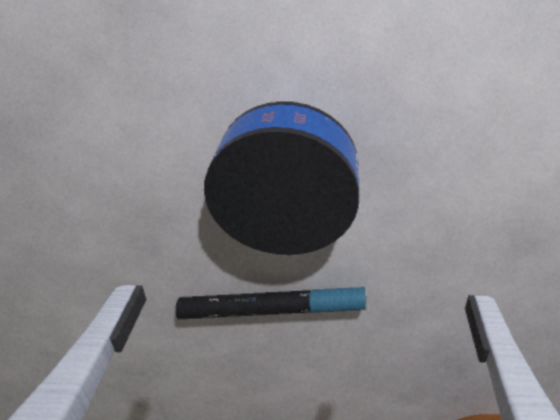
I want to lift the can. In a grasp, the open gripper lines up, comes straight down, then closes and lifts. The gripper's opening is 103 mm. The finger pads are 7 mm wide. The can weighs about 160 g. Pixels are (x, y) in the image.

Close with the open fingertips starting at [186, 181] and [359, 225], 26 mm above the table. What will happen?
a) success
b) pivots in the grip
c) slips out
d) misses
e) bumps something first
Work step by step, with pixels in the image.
Way in: clear.
The fingers overlap it by 9 mm from their tips.
Width at the pads: 82 mm
Once gripped, the pads press on it about 15° from head-on.
Weight: about 160 g
Center of mass: [285, 180], 12 mm horizontally from the middle of where it's gripped
The pads can hold that.
Answer: a
